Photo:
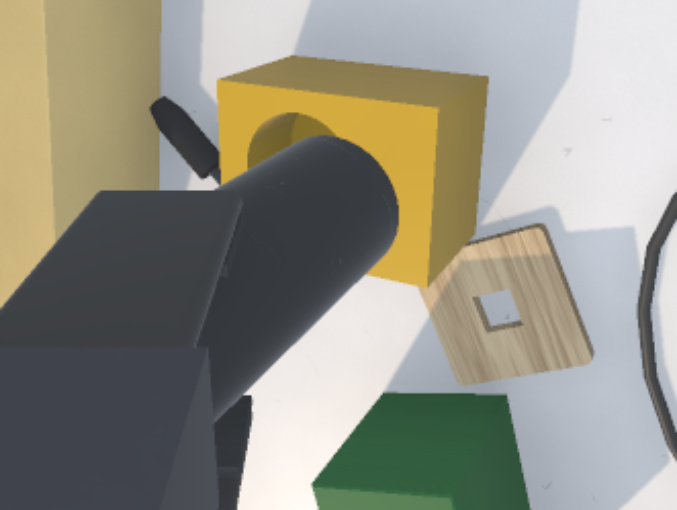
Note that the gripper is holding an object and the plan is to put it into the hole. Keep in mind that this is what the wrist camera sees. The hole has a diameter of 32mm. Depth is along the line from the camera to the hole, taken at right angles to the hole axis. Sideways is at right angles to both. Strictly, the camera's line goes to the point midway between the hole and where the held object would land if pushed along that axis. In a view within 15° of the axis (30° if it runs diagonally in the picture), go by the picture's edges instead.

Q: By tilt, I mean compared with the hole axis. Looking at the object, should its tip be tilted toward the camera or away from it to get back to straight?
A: away
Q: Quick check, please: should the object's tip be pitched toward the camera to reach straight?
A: No
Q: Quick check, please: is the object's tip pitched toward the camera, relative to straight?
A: Yes
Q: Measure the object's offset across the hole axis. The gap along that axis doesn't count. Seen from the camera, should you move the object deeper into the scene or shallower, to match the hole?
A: Deeper
